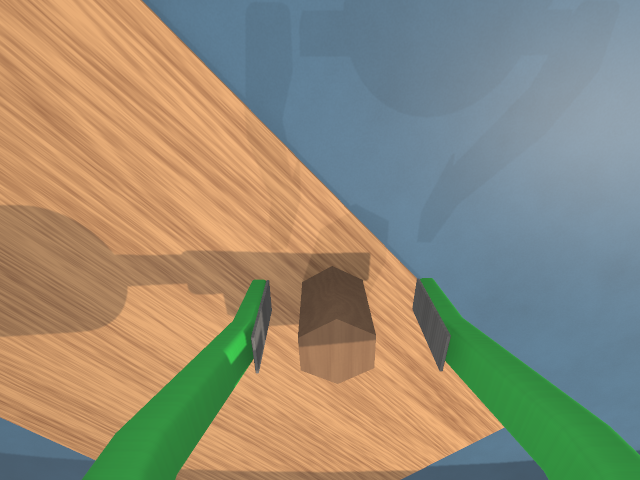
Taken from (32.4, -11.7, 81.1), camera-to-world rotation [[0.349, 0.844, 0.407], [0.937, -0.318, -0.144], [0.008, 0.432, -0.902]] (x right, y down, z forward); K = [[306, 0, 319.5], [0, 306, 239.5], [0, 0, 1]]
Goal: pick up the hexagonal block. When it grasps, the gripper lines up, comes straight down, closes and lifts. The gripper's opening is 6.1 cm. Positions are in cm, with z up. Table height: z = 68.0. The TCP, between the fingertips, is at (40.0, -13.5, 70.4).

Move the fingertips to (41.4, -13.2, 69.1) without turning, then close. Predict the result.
It's held firmly, and lifts cleanly.

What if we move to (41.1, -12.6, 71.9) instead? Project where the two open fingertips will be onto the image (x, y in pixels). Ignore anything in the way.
(296, 334) and (452, 333)
